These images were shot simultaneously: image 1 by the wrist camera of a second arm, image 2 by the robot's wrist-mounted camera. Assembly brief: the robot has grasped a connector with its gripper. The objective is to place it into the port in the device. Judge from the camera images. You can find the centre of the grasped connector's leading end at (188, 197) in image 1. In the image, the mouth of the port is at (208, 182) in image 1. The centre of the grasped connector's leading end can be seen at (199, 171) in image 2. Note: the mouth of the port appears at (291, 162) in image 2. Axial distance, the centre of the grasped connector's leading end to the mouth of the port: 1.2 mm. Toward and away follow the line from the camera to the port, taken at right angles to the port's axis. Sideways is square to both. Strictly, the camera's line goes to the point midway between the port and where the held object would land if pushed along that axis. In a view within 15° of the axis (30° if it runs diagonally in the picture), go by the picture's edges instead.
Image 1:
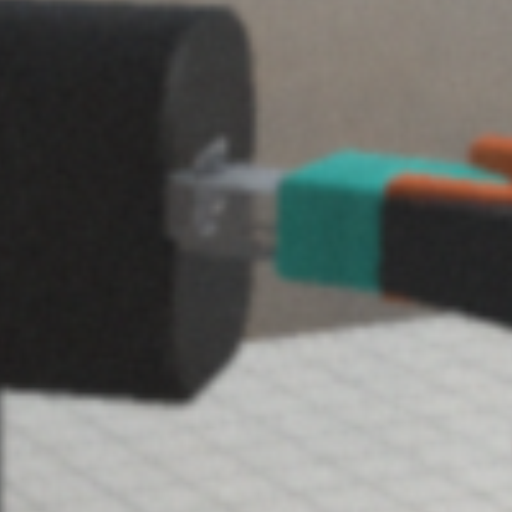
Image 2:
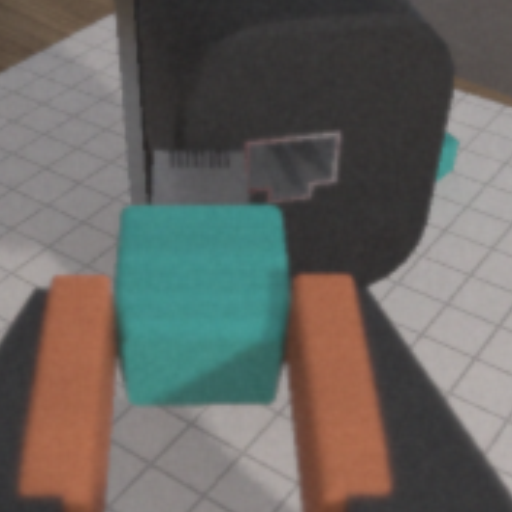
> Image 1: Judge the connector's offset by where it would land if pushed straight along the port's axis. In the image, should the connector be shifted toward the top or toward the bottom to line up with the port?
Toward the top
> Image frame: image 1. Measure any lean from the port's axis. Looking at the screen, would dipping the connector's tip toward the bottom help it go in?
Yes
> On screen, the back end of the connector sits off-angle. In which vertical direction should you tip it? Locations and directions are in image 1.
Up
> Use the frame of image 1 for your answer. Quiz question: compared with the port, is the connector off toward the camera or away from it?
Toward it
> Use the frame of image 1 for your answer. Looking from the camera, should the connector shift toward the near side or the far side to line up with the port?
Far side
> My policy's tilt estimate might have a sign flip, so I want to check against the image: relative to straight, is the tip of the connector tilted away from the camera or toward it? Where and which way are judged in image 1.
The tip is tilted away from the camera.
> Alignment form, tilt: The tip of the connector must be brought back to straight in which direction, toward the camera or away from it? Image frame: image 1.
The tip must be brought back 10° toward the camera.
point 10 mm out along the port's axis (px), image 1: (290, 187)
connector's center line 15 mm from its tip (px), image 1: (308, 213)
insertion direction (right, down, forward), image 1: [-0.97, -0.08, 0.23]
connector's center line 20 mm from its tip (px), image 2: (200, 270)
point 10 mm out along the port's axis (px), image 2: (311, 204)
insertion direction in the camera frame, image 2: [-0.19, -0.68, 0.70]
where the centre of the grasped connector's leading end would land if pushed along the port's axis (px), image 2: (197, 166)
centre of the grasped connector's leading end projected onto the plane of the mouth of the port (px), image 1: (178, 197)
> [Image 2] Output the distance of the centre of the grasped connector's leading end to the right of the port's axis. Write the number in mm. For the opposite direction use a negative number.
-11.8
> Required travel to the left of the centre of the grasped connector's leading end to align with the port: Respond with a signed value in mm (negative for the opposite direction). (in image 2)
-11.8
